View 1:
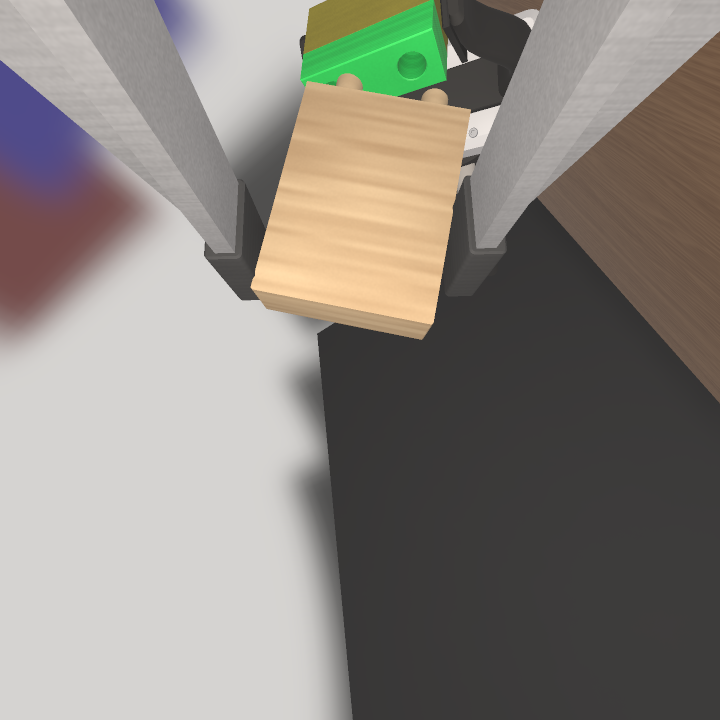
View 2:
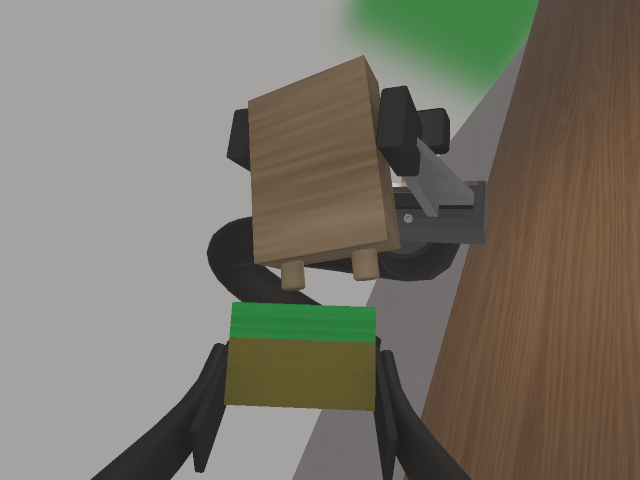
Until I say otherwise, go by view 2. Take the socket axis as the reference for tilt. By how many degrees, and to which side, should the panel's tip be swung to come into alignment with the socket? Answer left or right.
7 degrees, left

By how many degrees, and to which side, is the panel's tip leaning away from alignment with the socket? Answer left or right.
7 degrees, right

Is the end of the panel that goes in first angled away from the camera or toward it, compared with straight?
toward

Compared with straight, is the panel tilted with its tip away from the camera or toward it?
It's tilted with its tip toward the camera.

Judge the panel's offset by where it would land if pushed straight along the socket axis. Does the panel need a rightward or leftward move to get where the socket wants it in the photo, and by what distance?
Leftward, 8 mm

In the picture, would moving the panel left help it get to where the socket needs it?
Yes
